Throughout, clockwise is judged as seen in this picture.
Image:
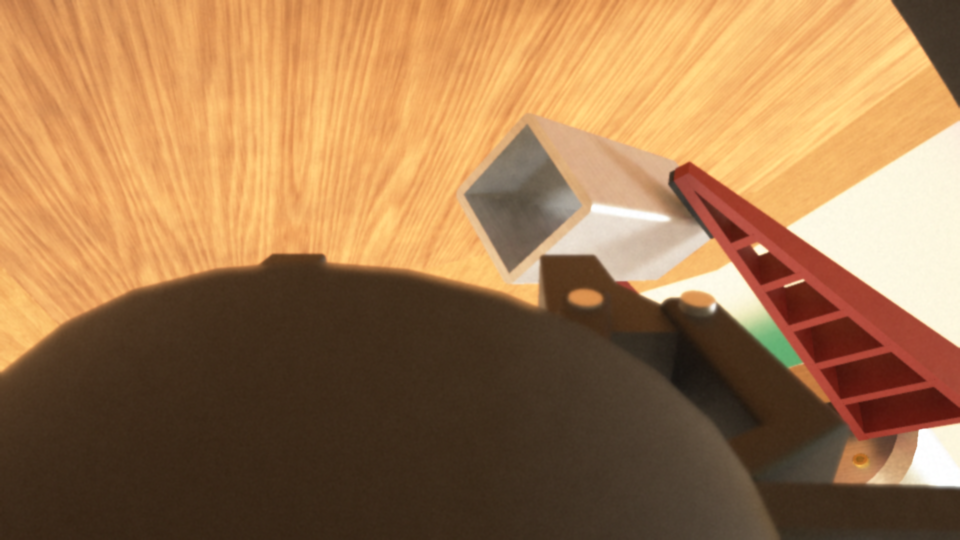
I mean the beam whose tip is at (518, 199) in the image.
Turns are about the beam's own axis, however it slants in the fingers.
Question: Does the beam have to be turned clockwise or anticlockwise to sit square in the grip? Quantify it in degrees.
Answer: 15° clockwise
